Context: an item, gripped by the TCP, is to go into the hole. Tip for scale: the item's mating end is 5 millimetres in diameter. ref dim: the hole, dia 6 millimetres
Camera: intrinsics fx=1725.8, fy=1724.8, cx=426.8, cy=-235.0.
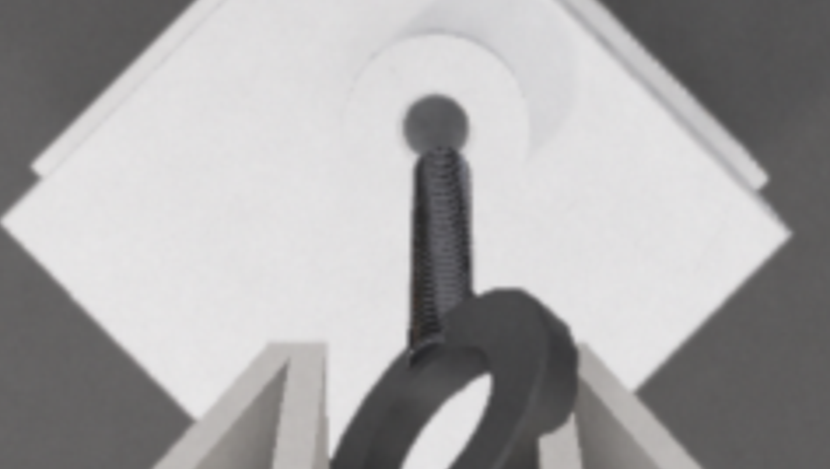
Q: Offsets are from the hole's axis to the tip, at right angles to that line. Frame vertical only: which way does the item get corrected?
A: Toward the top
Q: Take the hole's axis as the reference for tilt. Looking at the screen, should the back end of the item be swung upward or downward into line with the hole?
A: upward
